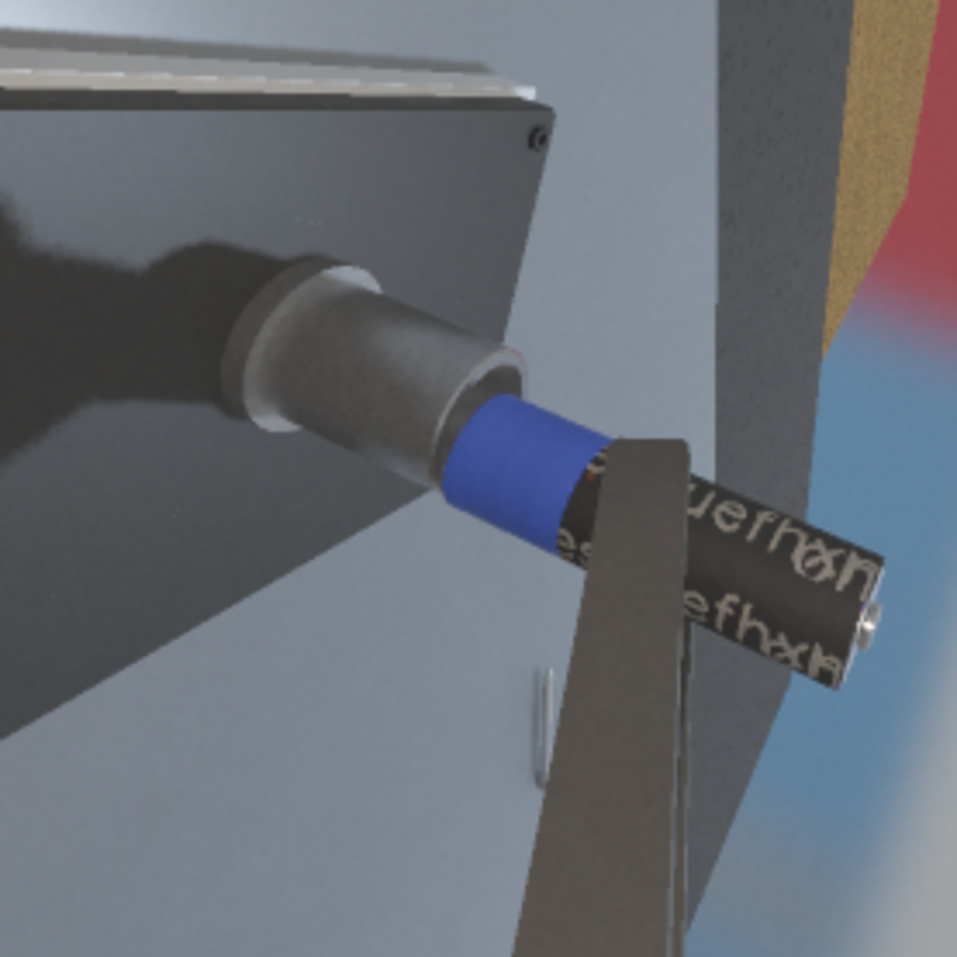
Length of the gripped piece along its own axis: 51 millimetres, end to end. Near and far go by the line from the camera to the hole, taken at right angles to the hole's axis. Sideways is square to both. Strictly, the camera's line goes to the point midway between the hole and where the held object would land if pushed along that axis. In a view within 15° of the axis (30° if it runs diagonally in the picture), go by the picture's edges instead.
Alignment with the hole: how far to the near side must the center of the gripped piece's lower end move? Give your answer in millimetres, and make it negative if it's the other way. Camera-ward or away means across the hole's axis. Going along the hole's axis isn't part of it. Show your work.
Leading end at (480, 448), hole at (484, 422)
Gap along the axis ≈ 2.0 mm
Pushed straight in, it lands at (467, 442)
Its miss has a component of 5.4 px to the near side
Scale that way ≈ 3.75 px/mm
Offset = 5.4 / 3.75 = 1.4 mm
Answer: -1.4
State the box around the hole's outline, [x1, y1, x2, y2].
[441, 364, 522, 482]
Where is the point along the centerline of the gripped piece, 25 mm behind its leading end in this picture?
(660, 530)
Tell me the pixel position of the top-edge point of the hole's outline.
(514, 365)
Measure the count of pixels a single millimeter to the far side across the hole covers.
3.7
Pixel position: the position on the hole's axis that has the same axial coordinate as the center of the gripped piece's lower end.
(497, 428)
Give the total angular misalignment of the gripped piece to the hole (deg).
0
